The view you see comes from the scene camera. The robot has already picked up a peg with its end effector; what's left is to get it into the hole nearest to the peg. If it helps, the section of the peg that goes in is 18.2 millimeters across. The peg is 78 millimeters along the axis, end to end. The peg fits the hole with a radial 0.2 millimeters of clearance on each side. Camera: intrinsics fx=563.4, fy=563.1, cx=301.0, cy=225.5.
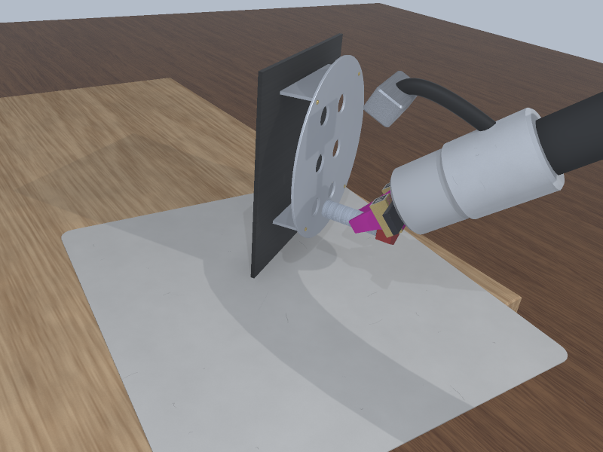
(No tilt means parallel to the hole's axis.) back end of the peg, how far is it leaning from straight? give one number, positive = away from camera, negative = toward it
-6.6°
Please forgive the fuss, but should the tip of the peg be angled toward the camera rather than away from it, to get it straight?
Yes
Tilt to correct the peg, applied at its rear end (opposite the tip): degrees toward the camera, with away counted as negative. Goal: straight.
-6.6°
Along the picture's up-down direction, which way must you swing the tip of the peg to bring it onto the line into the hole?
Downward
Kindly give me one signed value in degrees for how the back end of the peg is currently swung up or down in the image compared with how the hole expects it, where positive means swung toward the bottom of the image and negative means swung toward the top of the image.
+3.6°
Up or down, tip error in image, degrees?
Up 3.6°
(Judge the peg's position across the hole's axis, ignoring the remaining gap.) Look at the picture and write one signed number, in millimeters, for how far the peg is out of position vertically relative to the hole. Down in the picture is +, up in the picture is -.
-2 mm
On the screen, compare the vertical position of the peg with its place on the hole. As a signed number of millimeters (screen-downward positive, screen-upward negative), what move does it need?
+2 mm
